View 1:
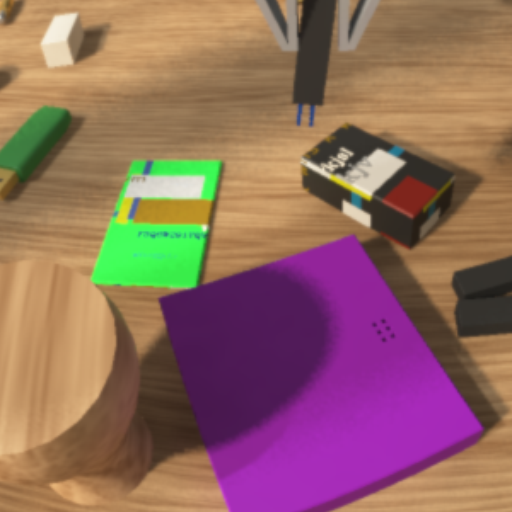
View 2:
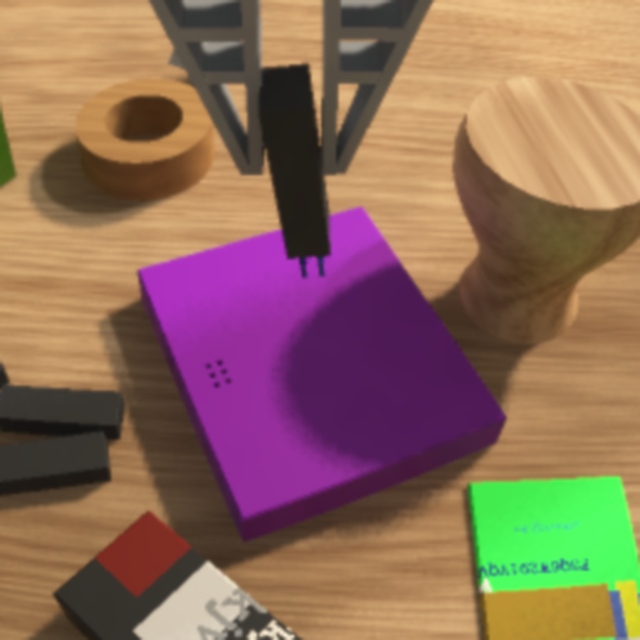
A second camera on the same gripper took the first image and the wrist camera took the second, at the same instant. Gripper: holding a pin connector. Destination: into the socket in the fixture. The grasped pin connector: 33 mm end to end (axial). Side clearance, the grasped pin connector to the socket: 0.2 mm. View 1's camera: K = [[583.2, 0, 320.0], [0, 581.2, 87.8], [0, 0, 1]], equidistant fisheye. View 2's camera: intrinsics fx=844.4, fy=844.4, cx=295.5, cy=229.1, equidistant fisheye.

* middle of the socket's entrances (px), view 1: (384, 329)
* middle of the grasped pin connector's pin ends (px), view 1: (304, 118)
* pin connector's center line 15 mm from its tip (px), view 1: (312, 55)
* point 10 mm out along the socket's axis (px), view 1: (386, 308)
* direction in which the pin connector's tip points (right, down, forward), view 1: [-0.11, 0.86, 0.50]
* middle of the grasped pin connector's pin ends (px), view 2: (313, 261)
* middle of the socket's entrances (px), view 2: (218, 373)
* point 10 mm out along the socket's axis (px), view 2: (215, 344)
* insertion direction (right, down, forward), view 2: [-0.03, 0.71, 0.70]
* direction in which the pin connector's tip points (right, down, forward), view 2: [0.12, 0.66, 0.75]
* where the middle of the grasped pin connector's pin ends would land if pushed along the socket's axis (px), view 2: (301, 449)
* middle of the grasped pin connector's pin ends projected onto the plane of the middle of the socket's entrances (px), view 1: (315, 276)

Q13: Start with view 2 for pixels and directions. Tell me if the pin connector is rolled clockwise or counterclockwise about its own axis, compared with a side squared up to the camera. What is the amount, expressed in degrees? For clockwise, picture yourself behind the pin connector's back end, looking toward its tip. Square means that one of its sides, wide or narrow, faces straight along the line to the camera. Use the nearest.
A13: 6 degrees clockwise

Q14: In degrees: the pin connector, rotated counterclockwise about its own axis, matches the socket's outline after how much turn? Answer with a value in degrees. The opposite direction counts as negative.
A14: 23

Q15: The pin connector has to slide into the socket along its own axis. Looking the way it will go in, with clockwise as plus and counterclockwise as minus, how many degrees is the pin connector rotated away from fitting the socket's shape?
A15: +23°

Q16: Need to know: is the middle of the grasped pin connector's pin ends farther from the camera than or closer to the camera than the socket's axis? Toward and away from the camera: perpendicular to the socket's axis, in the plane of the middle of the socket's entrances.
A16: closer

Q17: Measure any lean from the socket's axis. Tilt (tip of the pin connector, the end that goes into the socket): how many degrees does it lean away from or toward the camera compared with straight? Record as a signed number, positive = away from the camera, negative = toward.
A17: 4°

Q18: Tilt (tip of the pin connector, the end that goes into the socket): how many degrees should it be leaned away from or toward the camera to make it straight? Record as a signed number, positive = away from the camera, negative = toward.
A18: -4°

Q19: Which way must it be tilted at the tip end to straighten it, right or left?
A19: left

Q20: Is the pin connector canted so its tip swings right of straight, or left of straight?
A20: Right

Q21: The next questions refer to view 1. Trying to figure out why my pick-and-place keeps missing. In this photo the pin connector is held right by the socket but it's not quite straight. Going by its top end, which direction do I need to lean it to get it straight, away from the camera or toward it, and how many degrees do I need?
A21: Toward the camera, 4°

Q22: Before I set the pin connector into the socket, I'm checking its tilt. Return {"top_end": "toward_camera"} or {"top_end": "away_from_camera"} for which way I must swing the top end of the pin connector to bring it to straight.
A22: {"top_end": "toward_camera"}
